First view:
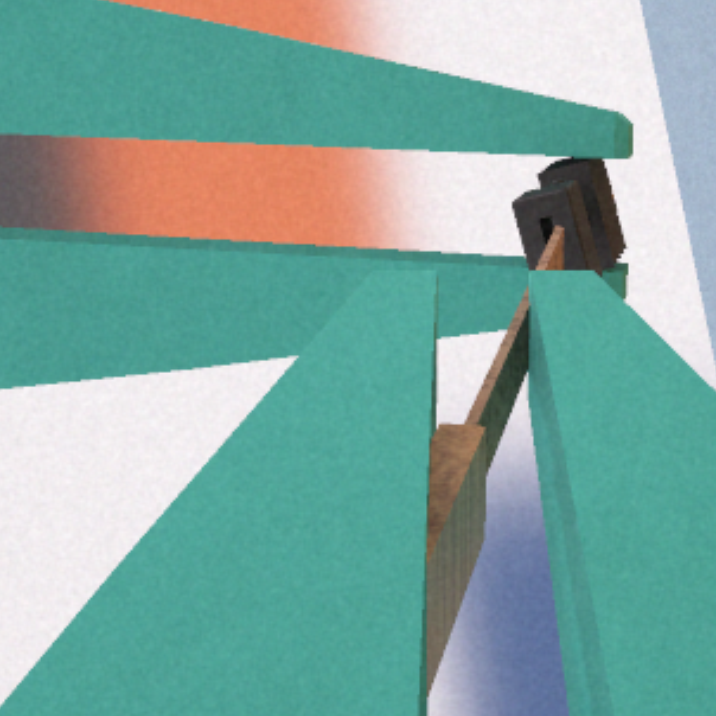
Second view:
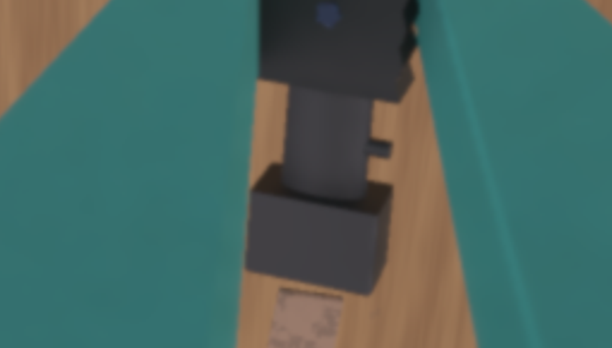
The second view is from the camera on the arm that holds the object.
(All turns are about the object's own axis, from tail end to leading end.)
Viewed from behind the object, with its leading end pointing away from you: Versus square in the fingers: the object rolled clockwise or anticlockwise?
Clockwise

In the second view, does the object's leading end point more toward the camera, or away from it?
Away
